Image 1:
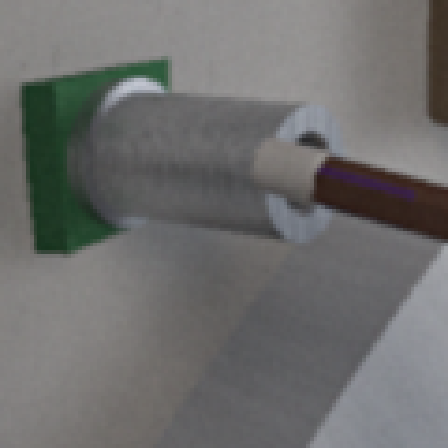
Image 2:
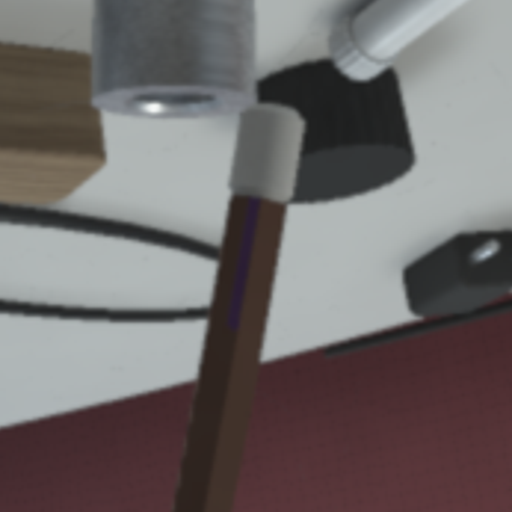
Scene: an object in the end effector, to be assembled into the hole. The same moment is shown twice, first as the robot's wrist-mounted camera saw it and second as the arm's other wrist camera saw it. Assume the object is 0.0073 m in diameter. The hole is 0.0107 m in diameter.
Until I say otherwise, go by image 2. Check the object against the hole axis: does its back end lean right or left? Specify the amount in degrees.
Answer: Left, 10.4°

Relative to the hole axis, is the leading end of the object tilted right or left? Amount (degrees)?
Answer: Right, 10.4°

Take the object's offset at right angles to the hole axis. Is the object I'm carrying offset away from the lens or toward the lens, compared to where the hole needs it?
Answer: It's offset toward the lens.

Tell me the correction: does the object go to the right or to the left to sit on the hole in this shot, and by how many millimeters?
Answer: To the left, 12 millimeters

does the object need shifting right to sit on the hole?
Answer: no

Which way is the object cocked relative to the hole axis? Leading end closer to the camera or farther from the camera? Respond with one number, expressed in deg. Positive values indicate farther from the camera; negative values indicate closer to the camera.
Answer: 0.9

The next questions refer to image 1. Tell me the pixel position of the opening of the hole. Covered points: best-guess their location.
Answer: x=307, y=173

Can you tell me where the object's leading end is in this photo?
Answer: x=261, y=162

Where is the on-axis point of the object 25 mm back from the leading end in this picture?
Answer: x=419, y=207

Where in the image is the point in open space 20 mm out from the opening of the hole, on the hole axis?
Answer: x=419, y=187

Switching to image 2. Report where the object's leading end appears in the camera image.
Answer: x=274, y=109

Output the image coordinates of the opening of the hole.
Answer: x=174, y=103

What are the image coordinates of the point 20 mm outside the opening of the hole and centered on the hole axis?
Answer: x=174, y=268

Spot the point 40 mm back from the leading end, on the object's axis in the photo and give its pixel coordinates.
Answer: x=211, y=460

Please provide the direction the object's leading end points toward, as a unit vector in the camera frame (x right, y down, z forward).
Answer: [0.18, -0.97, 0.14]

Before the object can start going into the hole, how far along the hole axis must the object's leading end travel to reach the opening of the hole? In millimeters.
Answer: 3 mm

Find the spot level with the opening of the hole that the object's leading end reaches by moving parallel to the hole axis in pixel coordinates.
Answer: x=273, y=87

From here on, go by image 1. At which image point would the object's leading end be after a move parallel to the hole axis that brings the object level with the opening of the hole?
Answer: x=247, y=161

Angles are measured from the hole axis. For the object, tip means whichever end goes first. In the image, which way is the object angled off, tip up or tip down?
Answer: Tip up

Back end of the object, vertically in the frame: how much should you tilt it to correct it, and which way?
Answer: 7.2°, up
